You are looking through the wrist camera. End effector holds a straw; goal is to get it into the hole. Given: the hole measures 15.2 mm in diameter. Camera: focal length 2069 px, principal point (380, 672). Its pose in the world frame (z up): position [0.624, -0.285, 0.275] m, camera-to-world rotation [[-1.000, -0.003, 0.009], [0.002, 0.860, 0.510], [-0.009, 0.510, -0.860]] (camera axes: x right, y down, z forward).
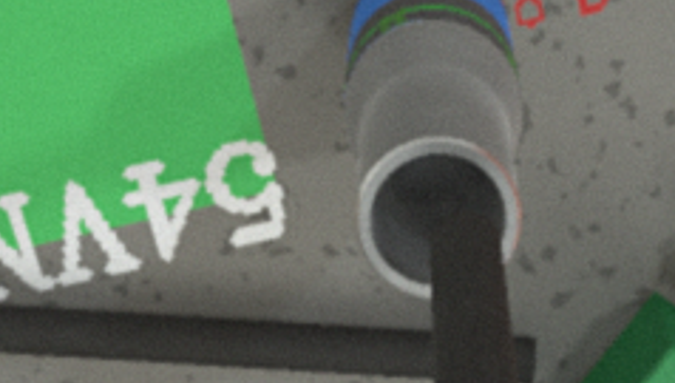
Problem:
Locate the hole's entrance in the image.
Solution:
(438, 220)
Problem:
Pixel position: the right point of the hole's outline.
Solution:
(506, 215)
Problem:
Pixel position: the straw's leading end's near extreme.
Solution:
(463, 210)
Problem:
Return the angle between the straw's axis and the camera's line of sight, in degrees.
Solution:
19
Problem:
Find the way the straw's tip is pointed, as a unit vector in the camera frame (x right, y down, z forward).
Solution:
[0.01, -0.51, 0.86]
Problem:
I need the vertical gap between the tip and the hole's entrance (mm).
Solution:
11
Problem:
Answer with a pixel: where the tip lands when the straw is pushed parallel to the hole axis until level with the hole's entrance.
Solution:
(462, 211)
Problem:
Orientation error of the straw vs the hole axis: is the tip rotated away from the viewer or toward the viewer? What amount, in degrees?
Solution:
0 degrees
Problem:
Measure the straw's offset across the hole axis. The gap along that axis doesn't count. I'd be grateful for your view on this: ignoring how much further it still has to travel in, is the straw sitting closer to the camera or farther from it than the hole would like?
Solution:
closer
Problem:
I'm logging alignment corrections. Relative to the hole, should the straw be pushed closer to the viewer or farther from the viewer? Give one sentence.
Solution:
It should be pushed farther from the viewer.
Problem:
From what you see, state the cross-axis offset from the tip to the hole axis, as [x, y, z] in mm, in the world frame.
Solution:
[2.7, 1.1, 0.0]
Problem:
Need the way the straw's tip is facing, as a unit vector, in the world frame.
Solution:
[0.00, 0.00, -1.00]
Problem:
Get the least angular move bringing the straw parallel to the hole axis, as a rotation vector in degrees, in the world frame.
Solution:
[0, 0, 0]
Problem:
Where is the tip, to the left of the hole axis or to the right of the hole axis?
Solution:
right
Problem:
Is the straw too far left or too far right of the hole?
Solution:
right
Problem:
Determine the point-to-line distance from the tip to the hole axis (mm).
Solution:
3
